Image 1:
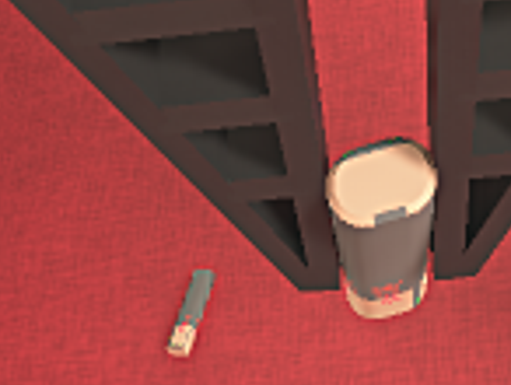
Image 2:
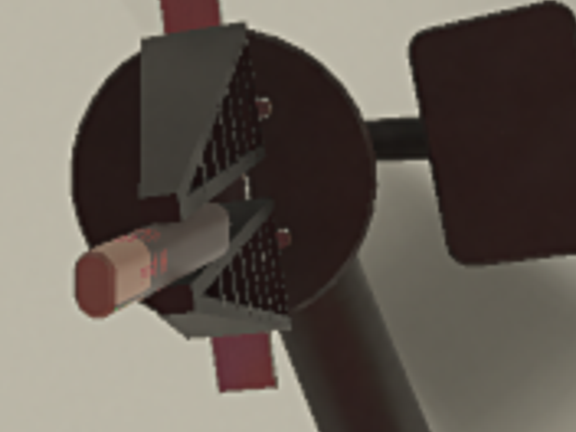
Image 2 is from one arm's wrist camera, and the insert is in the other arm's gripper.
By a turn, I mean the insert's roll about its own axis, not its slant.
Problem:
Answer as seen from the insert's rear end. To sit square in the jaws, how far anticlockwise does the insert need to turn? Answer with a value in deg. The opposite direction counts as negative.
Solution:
-11
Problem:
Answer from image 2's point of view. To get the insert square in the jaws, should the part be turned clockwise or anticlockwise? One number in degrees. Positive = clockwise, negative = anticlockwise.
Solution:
-11
